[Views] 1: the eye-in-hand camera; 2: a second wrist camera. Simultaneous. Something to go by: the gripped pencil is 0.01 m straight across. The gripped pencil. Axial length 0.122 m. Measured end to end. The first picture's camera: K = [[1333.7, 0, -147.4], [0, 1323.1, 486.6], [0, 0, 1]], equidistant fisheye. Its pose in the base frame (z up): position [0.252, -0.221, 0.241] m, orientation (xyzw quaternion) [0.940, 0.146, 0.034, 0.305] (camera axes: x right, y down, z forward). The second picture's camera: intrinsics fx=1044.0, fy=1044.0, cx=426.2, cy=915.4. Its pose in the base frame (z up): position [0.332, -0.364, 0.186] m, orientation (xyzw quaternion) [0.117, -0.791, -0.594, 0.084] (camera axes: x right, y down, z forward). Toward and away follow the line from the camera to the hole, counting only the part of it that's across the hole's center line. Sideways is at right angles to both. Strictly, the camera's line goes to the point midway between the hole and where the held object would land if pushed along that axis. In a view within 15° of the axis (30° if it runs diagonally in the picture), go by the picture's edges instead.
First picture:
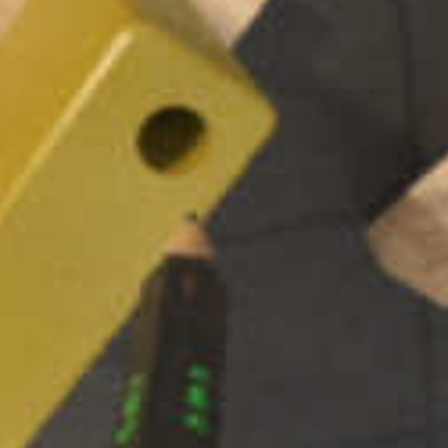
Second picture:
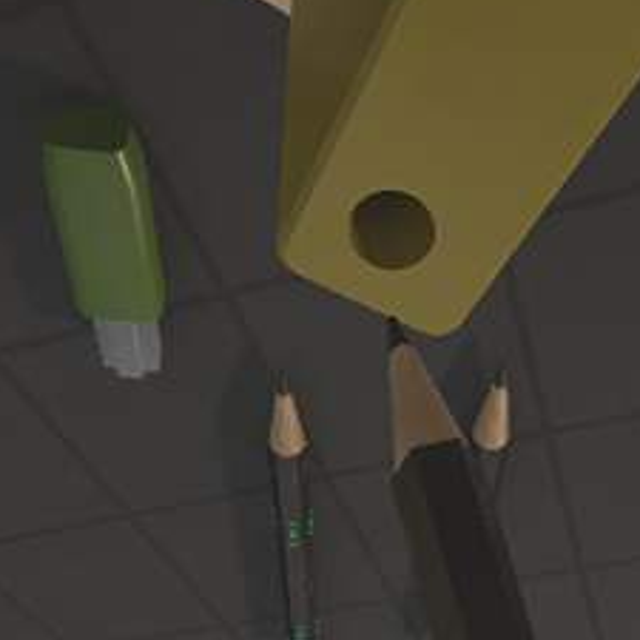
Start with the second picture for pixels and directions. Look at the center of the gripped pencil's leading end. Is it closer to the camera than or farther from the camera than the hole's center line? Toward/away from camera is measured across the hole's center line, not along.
closer
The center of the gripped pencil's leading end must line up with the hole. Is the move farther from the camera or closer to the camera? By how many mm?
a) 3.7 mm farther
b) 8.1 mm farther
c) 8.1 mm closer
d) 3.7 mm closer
a
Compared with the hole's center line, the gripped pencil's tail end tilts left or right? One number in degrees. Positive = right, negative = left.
14
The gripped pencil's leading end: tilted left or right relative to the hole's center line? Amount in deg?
left, 14°
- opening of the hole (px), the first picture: (174,140)
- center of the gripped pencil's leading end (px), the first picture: (193,215)
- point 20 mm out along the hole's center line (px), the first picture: (204,198)
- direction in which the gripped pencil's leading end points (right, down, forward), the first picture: [0.26, -0.57, 0.78]
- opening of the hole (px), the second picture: (391,231)
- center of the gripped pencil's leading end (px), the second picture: (391,319)
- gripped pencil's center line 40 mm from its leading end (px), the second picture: (479,622)
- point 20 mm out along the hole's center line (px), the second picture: (389,366)
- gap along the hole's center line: 17.0 mm
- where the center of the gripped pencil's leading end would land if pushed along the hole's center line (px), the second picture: (393,202)
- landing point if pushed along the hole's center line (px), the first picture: (168,165)
